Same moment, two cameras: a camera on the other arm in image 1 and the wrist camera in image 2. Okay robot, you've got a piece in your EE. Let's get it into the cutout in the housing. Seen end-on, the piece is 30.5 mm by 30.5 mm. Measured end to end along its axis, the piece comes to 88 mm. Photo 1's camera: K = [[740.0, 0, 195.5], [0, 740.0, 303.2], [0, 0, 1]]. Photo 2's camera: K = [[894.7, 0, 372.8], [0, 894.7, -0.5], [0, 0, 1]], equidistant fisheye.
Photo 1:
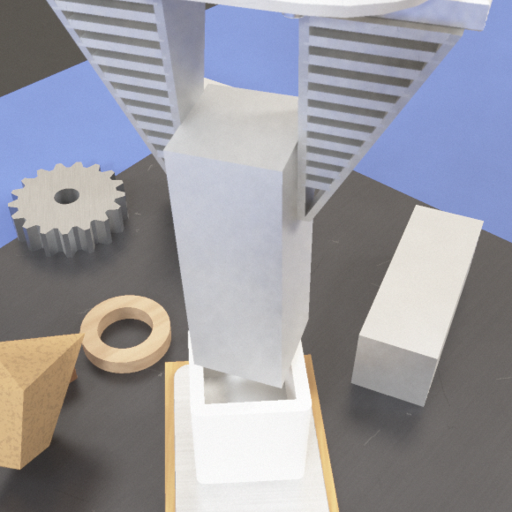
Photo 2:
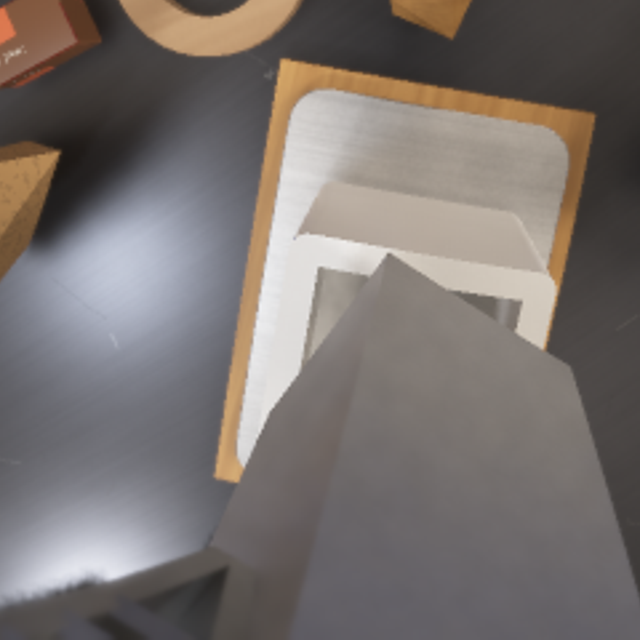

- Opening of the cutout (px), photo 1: (247, 366)
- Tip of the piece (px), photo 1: (252, 341)
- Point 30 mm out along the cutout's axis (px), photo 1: (247, 306)
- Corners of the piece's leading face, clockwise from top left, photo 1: (225, 299), (308, 319), (281, 388), (193, 364)
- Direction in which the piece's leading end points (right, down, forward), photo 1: [0.08, 0.66, 0.75]
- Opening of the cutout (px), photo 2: (402, 378)
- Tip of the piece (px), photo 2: (417, 393)
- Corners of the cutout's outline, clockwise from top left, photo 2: (318, 266), (522, 300), (480, 477), (286, 446)
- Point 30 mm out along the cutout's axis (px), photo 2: (399, 471)
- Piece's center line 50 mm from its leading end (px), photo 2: (394, 619)
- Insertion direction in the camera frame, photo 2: [0.04, 0.02, 1.00]
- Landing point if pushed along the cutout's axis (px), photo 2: (417, 366)
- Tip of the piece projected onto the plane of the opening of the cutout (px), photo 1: (251, 360)
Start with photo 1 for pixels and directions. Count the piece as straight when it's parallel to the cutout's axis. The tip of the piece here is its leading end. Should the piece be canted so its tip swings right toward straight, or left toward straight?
Left
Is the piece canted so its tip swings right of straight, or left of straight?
Right
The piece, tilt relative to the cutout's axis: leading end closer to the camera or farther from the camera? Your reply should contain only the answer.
Farther
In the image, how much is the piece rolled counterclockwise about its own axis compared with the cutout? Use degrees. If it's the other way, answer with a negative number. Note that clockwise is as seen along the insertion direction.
-24
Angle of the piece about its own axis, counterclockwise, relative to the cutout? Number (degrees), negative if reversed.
-24
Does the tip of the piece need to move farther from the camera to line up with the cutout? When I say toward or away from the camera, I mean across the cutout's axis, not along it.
No
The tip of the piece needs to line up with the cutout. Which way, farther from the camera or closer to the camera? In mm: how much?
Closer, 2.5 mm
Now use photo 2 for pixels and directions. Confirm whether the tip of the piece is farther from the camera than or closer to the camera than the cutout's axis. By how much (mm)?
Closer, 1.9 mm
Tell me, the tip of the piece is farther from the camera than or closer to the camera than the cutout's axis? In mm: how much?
Closer, 1.9 mm
